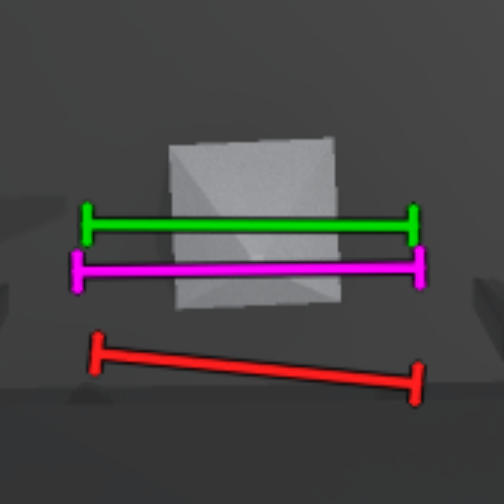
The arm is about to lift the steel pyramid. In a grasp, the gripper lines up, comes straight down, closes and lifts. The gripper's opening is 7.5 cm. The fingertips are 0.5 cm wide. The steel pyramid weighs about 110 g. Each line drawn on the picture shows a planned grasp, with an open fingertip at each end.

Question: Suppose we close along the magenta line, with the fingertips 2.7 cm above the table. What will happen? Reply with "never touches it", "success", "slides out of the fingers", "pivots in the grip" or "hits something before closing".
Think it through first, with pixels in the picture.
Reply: Open fingertips: (77, 271) and (419, 267)
Way in: clear.
Between the pads: nothing. They close 0.3 cm short of it.
Answer: never touches it
